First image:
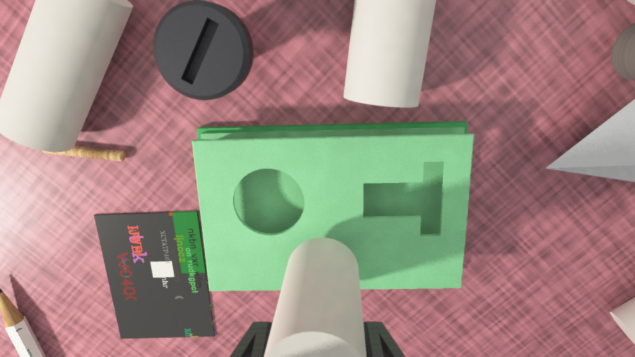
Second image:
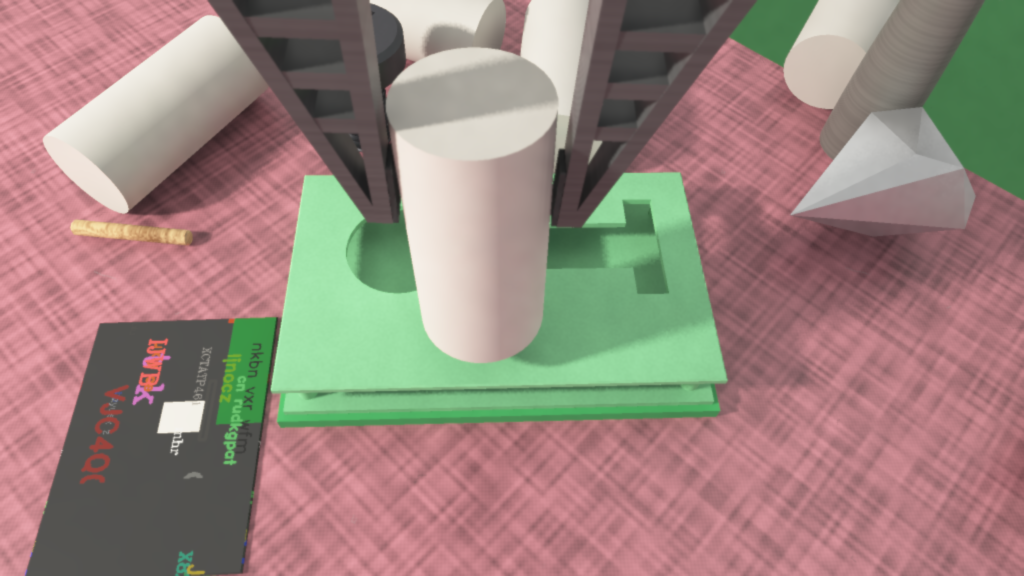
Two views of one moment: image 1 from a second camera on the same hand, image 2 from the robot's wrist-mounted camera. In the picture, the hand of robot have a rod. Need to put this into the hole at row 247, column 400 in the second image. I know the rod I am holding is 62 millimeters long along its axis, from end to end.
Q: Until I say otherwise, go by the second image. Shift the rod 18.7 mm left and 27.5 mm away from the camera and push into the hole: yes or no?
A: No. Swing the rod's back end 3° towards the camera, pivoting on its tip. Then make that move, and guide it straight in.
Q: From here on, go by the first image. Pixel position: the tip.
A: (322,270)
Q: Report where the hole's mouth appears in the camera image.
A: (268,202)
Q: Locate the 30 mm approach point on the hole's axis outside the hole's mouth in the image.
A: (257,234)
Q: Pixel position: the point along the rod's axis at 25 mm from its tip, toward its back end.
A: (320,304)
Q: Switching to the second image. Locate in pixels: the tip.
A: (482,310)
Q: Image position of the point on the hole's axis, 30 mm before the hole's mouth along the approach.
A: (387,170)
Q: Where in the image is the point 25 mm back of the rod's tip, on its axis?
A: (479,242)
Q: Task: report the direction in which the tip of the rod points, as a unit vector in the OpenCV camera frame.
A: [-0.01, 0.59, 0.81]
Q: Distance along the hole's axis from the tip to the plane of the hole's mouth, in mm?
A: 9.5 mm
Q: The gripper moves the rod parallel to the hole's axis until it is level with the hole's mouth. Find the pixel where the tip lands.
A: (482,330)
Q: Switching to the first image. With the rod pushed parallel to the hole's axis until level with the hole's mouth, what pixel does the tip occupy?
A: (323,259)
